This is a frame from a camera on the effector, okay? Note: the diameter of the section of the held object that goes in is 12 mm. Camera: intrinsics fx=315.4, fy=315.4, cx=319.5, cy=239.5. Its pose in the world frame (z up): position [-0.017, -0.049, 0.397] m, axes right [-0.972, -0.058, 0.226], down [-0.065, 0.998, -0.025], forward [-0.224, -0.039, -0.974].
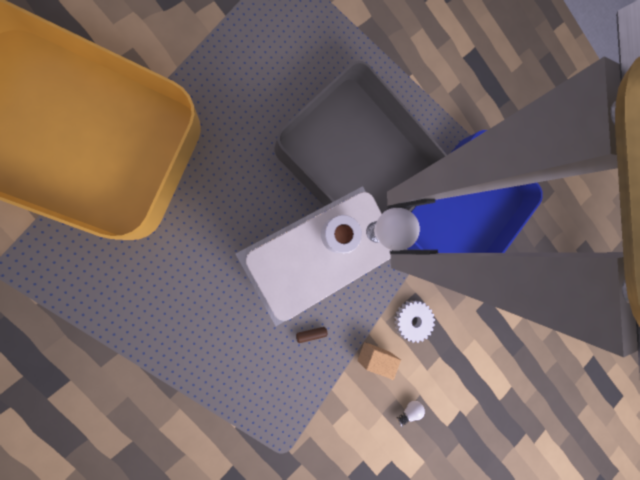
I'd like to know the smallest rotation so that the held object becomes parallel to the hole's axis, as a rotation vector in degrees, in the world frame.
[0, 0, 0]
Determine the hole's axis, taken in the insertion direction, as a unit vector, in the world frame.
[0.00, 0.00, -1.00]
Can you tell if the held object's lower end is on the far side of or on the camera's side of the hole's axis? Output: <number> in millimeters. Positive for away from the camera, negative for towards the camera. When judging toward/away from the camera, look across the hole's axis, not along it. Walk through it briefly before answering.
Leading end at [375, 231], hole at [344, 234]
Gap along the axis ≈ 40.4 mm
Pushed straight in, it lands at [351, 235]
Its miss has a component of 7.3 px away from the camera
Scale that way ≈ 1.44 px/mm
Offset = 7.3 / 1.44 = 5.1 mm
So: +5.1
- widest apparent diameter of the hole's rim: 20 px
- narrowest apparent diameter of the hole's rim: 19 px
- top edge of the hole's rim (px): [342, 223]
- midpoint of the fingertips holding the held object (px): [392, 229]
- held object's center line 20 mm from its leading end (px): [392, 229]
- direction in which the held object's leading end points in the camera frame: [-0.23, 0.03, 0.97]
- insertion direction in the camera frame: [-0.23, 0.03, 0.97]
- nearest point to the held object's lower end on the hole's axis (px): [366, 230]
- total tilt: 0°
